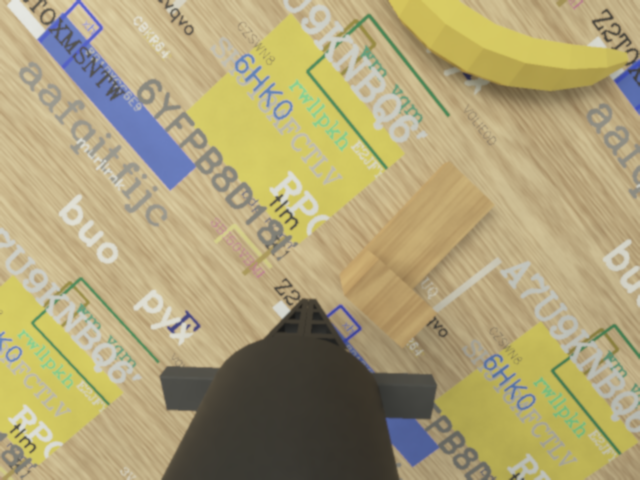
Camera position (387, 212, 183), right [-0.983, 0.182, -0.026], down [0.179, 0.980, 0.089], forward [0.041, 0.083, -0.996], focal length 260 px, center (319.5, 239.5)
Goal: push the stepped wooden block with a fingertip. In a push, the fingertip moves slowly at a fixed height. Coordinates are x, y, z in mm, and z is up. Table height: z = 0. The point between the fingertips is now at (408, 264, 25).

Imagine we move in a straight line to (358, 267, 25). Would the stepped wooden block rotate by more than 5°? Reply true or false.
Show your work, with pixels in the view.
The push goes from (308, 304) to (389, 295).
In the view, it goes mostly right.
The center of mass is at (397, 267).
The push's line passes below the center of mass.
Pushing right, below the center of mass, turns it counterclockwise.
Answer: true

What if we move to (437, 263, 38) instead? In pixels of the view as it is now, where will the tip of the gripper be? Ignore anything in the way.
(257, 318)
